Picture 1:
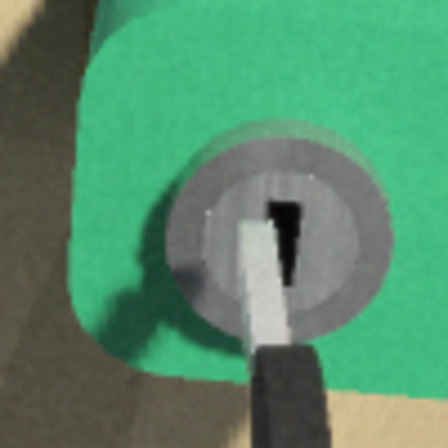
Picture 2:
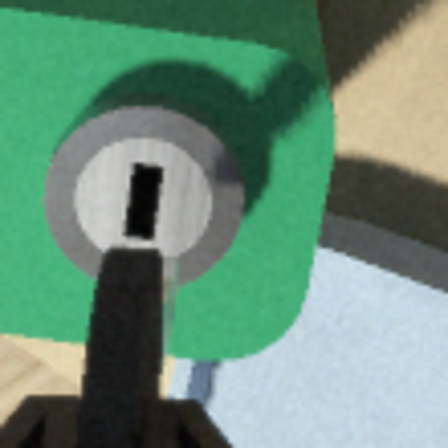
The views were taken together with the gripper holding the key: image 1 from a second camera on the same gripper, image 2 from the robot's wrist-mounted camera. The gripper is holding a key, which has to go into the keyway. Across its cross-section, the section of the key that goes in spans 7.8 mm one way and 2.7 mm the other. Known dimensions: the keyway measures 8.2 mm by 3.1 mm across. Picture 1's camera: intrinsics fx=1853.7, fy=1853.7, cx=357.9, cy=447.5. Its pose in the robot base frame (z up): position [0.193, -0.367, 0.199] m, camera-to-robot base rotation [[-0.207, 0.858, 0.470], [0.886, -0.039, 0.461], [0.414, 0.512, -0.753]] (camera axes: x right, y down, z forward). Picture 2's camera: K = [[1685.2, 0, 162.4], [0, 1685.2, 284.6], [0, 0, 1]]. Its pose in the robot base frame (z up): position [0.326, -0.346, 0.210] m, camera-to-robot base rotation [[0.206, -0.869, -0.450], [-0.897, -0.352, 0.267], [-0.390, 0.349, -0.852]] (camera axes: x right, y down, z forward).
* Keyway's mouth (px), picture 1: [280, 243]
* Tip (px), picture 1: [253, 242]
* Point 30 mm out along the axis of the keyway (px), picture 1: [290, 412]
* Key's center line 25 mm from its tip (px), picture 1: [274, 422]
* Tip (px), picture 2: [163, 273]
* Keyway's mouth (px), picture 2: [143, 201]
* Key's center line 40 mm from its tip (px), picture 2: [121, 435]
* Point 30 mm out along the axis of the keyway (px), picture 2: [127, 336]
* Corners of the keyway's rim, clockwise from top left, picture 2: [133, 162], [164, 166], [153, 240], [122, 236]
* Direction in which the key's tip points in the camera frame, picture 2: [0.08, -0.31, 0.95]
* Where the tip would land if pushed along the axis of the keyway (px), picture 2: [166, 239]
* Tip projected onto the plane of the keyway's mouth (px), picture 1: [252, 202]
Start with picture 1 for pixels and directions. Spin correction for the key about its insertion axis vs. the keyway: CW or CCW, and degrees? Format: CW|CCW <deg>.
CW 6
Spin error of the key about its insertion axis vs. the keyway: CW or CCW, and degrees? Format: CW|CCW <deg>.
CCW 6
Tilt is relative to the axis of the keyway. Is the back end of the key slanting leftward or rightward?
It slants rightward.
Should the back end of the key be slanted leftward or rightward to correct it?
It should be slanted leftward.
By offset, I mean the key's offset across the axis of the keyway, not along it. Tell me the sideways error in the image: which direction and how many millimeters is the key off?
Left, 2.3 mm
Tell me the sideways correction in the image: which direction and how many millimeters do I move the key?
Right, 2.3 mm
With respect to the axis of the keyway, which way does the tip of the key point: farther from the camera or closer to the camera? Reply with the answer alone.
Closer
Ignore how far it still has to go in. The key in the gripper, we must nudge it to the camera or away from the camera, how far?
Away from the camera, 4.1 mm.
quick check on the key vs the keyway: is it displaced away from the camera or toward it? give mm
toward the camera, 4.1 mm
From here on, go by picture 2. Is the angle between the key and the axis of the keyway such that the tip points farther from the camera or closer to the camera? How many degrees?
Farther, 7 degrees
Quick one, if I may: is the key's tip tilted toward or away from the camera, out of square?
Away
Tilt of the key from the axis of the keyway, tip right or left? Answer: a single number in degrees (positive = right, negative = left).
3
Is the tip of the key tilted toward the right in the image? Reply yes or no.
yes
